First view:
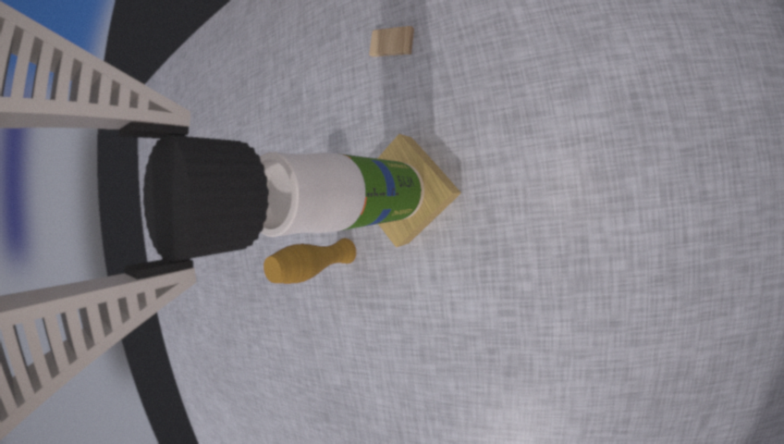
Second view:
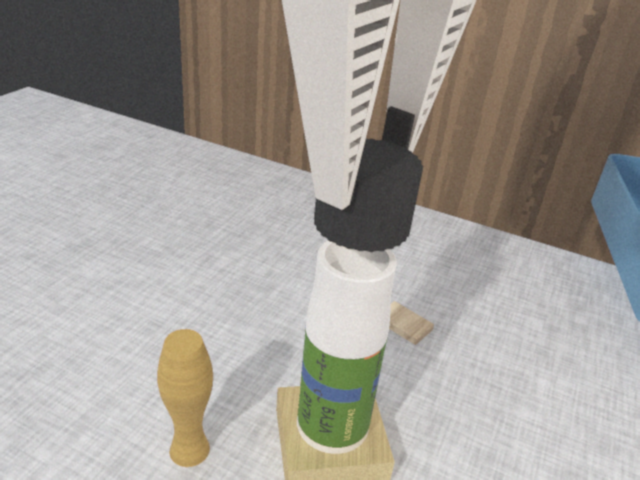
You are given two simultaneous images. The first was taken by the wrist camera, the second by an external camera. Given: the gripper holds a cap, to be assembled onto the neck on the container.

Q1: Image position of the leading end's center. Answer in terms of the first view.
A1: (234, 195)
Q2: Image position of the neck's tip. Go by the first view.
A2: (268, 194)
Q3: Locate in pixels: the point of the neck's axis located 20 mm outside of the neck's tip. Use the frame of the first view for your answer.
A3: (219, 196)
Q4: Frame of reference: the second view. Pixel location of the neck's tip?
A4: (357, 256)
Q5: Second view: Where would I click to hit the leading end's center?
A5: (361, 224)
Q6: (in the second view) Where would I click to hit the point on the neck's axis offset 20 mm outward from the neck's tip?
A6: (363, 210)
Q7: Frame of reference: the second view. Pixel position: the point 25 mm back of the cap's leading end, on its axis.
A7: (371, 161)
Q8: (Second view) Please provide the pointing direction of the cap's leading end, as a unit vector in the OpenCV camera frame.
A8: [-0.09, 0.83, 0.56]
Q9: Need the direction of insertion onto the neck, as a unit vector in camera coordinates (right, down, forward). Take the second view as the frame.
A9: [-0.08, 0.83, 0.56]
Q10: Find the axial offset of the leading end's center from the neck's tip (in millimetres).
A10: 14.1 mm
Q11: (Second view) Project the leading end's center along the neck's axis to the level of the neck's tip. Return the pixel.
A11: (357, 256)
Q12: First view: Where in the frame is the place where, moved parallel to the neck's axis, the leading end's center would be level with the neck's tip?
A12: (267, 194)
